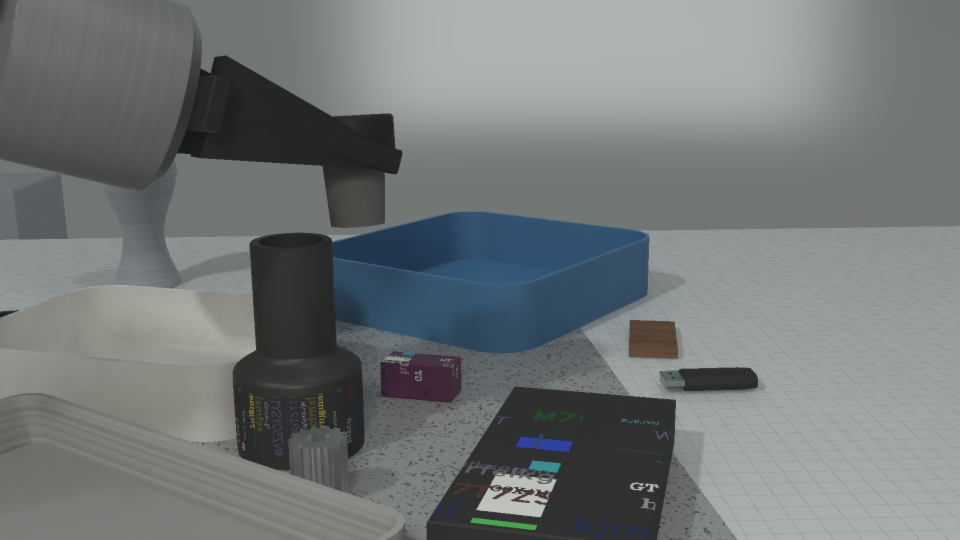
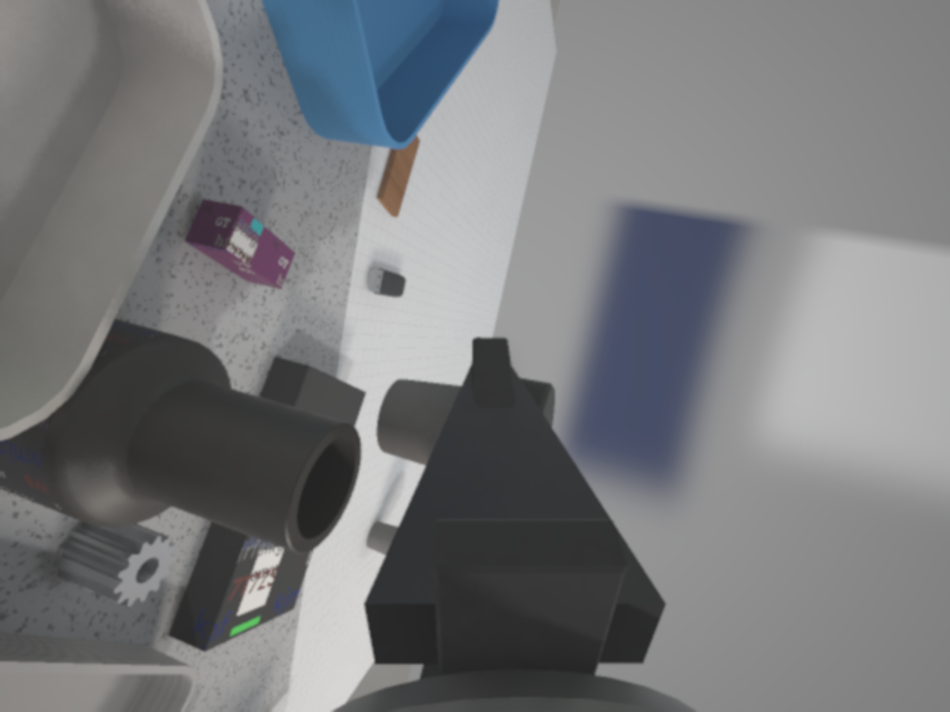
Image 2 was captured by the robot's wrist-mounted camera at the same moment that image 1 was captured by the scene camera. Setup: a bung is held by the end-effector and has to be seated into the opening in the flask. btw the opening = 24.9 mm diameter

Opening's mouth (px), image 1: (291, 240)
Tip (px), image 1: (358, 224)
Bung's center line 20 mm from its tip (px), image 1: (354, 174)
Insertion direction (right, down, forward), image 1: [0.01, 0.97, 0.24]
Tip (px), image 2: (395, 415)
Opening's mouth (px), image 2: (329, 486)
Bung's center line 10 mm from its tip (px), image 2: (426, 422)
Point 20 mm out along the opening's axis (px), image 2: (404, 511)
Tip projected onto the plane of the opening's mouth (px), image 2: (385, 412)
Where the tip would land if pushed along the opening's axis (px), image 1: (358, 231)
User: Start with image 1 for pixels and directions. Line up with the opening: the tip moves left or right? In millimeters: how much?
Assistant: 26.6 mm left
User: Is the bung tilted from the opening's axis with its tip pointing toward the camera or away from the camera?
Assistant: Toward
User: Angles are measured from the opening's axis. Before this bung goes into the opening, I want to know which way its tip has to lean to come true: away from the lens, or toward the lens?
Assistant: Away from the lens
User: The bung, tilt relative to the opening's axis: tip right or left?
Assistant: Right
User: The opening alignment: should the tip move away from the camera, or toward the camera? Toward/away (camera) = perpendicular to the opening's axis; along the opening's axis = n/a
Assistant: Toward
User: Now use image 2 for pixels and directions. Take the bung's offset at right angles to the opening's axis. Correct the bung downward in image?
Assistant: Yes
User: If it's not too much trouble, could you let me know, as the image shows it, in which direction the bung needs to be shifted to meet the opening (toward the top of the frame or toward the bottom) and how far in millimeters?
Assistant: Toward the bottom of the frame, 22.4 mm
